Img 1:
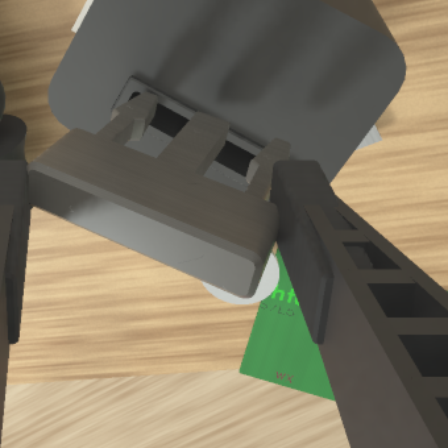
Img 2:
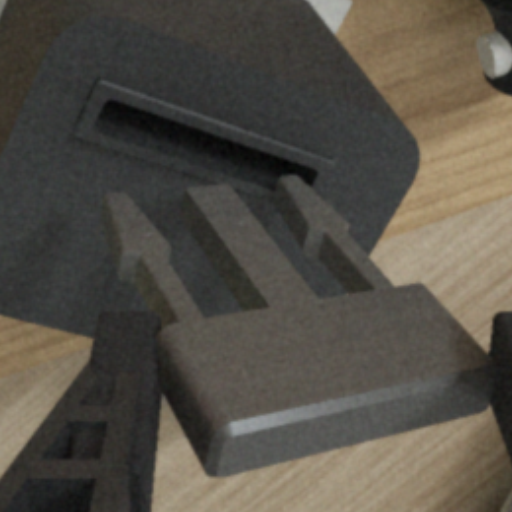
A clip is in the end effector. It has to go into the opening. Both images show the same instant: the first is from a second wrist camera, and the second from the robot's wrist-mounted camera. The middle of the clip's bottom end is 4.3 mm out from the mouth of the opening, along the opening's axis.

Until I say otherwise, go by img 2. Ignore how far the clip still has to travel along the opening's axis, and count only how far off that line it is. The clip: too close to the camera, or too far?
Too far

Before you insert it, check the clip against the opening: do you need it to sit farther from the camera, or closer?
Closer

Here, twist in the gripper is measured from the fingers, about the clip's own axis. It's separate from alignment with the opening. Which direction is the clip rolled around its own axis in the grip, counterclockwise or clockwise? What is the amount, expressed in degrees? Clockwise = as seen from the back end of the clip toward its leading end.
Clockwise, 11 degrees

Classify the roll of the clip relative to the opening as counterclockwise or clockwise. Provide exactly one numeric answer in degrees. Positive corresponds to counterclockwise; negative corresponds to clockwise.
16

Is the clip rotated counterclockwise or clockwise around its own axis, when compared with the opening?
Counterclockwise

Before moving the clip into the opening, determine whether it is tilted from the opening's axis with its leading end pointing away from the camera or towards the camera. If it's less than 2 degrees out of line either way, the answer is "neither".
Towards

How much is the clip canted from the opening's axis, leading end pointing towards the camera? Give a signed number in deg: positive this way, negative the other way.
9

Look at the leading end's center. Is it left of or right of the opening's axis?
Left

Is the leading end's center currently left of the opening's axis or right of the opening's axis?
Left

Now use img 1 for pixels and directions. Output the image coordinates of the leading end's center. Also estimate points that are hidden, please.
(211, 126)

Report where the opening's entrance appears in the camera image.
(202, 140)

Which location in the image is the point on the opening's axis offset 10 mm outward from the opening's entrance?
(200, 162)

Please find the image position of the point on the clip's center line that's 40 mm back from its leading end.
(148, 208)

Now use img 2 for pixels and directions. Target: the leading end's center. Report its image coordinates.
(202, 198)

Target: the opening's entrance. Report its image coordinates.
(210, 151)

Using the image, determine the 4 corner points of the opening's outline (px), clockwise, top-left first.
(106, 97), (320, 170), (303, 200), (91, 130)

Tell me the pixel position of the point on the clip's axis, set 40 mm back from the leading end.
(334, 378)

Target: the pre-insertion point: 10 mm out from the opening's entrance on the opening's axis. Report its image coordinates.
(222, 184)

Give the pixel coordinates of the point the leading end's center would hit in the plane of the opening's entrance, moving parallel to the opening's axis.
(198, 184)

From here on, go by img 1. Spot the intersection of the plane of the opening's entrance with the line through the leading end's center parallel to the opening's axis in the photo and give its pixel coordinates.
(212, 118)

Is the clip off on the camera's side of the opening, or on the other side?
the camera's side

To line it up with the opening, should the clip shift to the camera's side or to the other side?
the other side
